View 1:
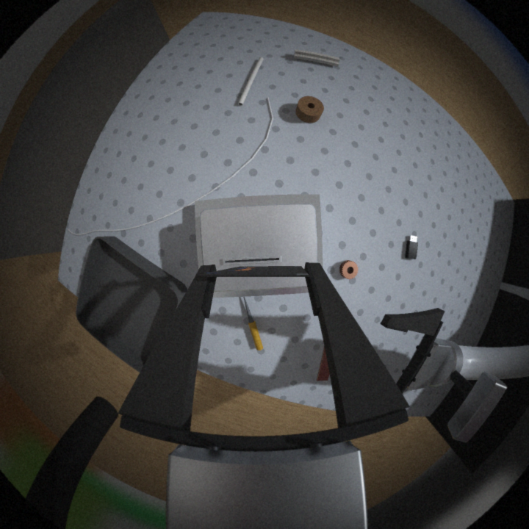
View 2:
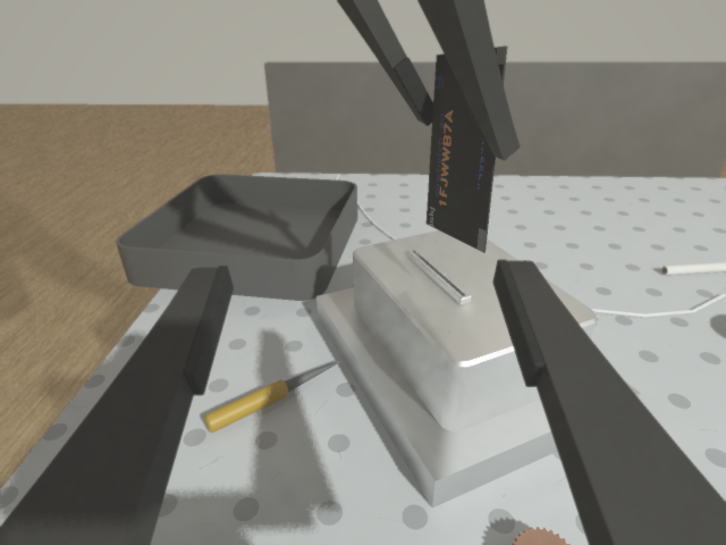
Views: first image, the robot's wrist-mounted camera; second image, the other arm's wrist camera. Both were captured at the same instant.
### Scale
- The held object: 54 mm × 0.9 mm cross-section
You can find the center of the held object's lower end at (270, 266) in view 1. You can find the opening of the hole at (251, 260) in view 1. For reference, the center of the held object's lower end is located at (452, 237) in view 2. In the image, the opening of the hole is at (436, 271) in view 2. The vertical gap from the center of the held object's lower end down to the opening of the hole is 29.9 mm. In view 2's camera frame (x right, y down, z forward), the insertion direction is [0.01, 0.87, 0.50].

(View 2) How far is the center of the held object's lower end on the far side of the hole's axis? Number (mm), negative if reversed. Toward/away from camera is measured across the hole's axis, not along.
-16
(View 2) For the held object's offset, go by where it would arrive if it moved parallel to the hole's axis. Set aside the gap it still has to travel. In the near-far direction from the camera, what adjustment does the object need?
Move it farther from the camera.
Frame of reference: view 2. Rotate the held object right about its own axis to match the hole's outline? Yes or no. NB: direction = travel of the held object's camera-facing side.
Yes
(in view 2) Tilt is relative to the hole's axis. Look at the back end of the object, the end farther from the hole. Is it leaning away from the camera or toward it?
Away
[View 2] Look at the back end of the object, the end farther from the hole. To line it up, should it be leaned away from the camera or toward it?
Toward it
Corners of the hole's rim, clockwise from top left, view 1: (224, 260), (278, 257), (278, 260), (225, 262)
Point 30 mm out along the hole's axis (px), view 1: (250, 264)
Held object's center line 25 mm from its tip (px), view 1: (266, 268)
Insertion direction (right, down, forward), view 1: [-0.01, -0.13, 0.99]
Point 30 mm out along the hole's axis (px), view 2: (440, 223)
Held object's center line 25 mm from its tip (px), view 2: (456, 187)
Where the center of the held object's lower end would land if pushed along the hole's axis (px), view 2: (448, 287)
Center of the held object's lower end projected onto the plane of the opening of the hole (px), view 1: (268, 262)
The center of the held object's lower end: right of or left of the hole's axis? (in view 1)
Right
